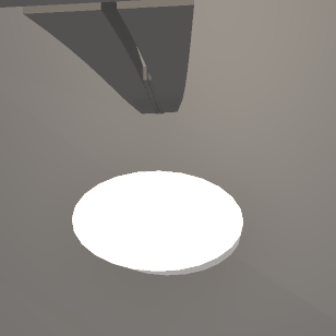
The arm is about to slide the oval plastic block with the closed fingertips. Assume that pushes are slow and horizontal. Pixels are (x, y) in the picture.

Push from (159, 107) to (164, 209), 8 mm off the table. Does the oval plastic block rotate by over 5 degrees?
No
